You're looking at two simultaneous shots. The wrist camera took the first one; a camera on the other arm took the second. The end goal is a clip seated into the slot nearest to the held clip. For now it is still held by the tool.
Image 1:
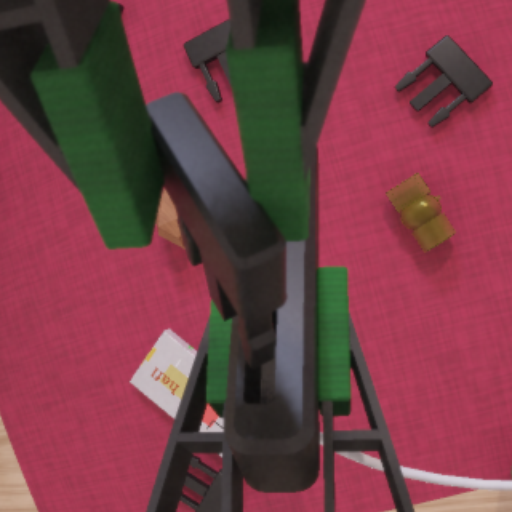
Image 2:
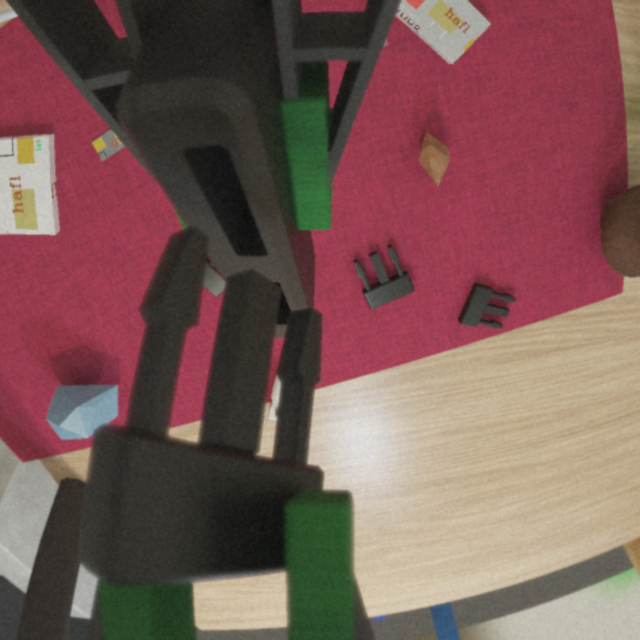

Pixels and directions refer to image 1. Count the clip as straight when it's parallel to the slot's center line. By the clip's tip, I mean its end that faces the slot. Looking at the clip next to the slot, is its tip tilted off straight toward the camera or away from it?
Its tip is tilted off away from the camera.

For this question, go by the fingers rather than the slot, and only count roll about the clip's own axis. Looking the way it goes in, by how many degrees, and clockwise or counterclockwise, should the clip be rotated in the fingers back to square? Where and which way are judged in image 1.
It should be rotated 31° clockwise back to square.

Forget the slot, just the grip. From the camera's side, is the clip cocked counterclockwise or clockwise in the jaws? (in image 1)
counterclockwise

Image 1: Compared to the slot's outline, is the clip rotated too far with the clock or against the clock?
against

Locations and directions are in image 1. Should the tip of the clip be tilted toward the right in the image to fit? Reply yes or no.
yes

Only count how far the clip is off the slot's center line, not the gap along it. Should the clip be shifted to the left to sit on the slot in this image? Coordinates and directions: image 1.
No

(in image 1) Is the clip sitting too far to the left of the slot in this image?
Yes
